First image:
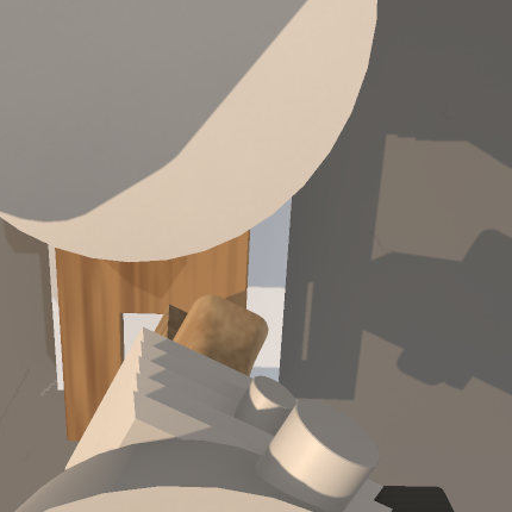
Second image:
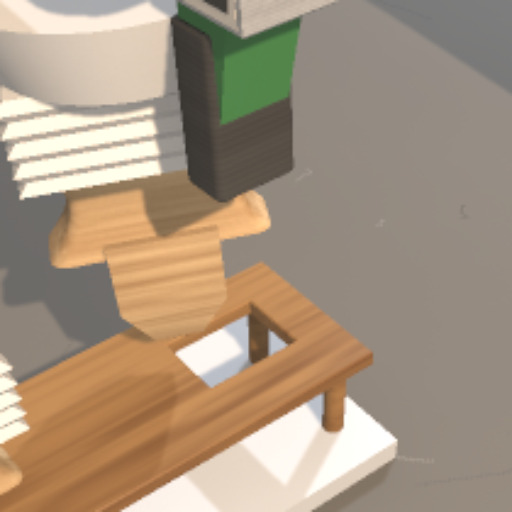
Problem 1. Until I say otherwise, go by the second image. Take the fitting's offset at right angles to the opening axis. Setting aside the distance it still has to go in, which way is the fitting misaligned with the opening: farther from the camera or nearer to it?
Nearer
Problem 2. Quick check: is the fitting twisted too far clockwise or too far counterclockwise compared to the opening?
clockwise
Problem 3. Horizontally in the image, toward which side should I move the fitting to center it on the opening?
The right.
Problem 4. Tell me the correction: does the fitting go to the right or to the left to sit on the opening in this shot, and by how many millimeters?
To the right, 11.0 millimeters
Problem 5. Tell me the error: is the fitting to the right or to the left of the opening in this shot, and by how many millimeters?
To the left, 11.0 millimeters
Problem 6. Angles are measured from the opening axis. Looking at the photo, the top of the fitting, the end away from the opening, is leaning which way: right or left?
left
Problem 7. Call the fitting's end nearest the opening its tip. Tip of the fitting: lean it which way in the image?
Left
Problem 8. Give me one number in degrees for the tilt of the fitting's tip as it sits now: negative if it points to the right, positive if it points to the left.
-3°
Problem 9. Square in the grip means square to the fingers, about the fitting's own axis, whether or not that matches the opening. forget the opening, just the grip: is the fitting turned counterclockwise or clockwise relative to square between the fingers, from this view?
clockwise
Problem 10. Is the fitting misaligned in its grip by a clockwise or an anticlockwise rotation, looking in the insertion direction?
Clockwise
